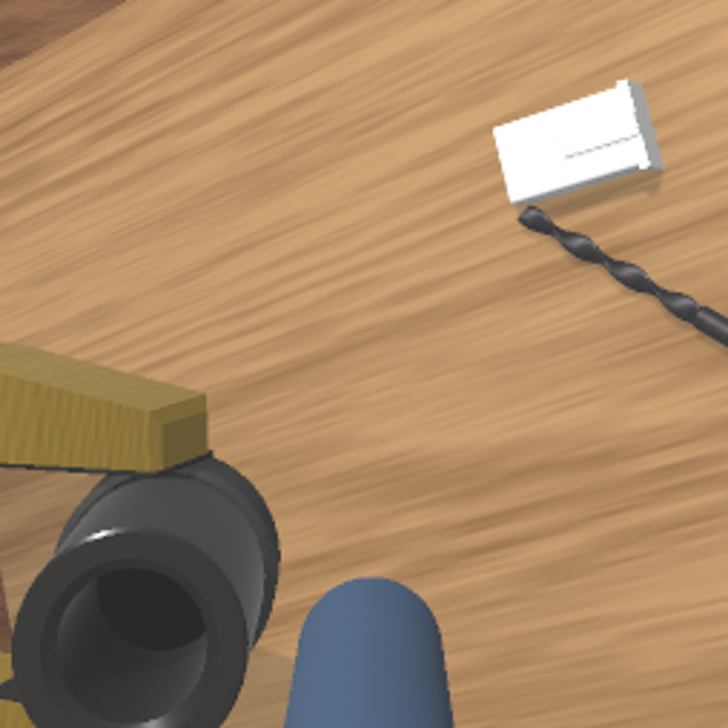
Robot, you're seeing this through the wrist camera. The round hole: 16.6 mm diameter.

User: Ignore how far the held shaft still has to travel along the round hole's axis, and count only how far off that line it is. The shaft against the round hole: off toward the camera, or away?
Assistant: toward the camera

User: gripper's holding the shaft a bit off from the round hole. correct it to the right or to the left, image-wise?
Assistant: to the left

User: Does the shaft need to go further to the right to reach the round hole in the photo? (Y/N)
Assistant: N

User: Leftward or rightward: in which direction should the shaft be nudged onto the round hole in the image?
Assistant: Leftward
